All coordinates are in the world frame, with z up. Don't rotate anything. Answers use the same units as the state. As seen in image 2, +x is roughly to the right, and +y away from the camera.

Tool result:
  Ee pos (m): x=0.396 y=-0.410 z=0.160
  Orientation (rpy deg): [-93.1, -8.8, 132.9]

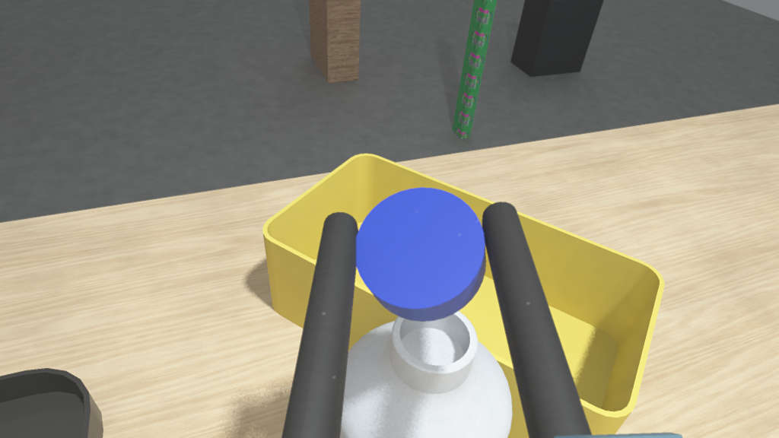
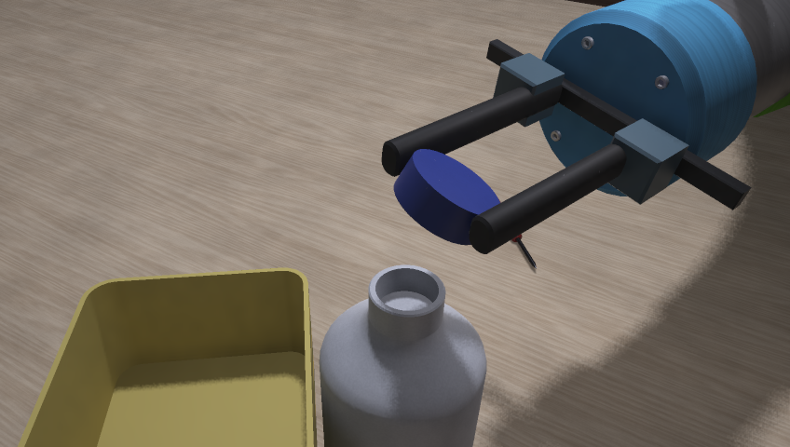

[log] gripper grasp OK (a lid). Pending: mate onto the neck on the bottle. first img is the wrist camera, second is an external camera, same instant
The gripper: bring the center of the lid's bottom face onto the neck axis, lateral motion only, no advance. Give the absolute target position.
x=0.387 y=-0.407 z=0.160
